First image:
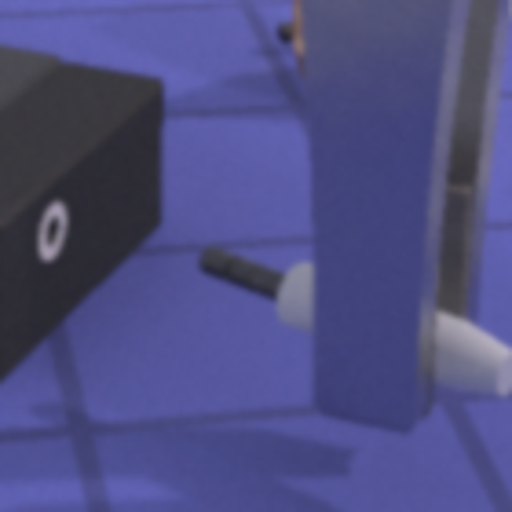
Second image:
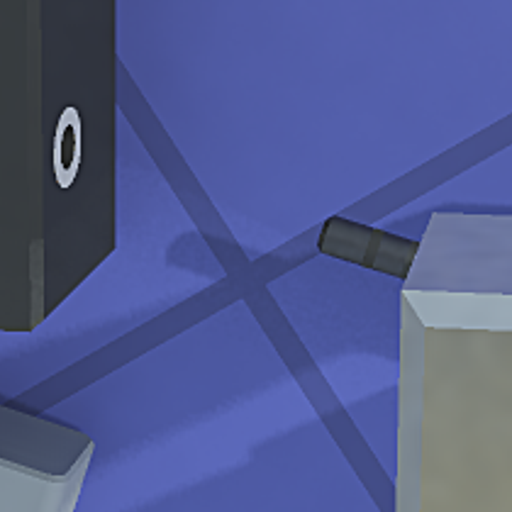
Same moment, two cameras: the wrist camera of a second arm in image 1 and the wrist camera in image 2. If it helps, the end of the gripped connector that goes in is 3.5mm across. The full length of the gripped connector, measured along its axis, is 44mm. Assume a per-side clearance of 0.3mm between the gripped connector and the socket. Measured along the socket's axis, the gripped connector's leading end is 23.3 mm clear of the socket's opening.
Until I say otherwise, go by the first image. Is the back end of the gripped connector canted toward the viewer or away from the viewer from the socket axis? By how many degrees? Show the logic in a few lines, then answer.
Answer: If it were straight, the gripped connector would be seen about 70° from end-on
It's seen about 56° from end-on
Its back end leans 70 - 56 = 14° toward the viewer, so its leading end points away from the viewer
So: 14° toward
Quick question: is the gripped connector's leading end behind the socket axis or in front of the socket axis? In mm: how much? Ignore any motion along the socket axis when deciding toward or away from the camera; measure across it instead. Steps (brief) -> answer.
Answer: The first image: leading end at (204, 258), socket at (52, 231)
The second image: leading end at (321, 232), socket at (67, 147)
Let g be the gap along the axis, d the offset away from the first image's camera, and s the offset downward in the first image
s ≈ -0.4 mm
In the first image it looks 18.7 mm out along the axis: 0.92 g + 0.4 d = 18.7
In the second image it looks 6.4 mm across the axis (down is positive): -0.97 d + 0.23 s = 6.4
Solving: g = 23.2 mm, d = -6.7 mm
So: 6.7 mm in front
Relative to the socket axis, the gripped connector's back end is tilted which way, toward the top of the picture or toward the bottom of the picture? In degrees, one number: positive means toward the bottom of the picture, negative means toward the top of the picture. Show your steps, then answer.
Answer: Leading end at (204, 258)
30 mm back along its center line: (406, 335)
If it were straight, that would be at (438, 305)
The difference has a component of 35.8 px toward the bottom of the picture
At about 8.84 px/mm, that's 35.8 / 8.84 = 4.0 mm
Its back end leans asin(4.0 / 30) = 8° that way, so its leading end points toward the top of the picture
So: 8
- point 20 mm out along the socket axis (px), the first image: (197, 260)
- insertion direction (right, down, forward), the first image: [-0.94, -0.11, 0.32]
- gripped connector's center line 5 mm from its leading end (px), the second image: (376, 249)
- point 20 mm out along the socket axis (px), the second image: (292, 157)
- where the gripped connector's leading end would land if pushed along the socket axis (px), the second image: (55, 219)
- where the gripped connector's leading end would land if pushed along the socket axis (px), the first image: (32, 224)
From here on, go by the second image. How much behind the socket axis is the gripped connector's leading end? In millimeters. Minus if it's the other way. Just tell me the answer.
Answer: -1.7
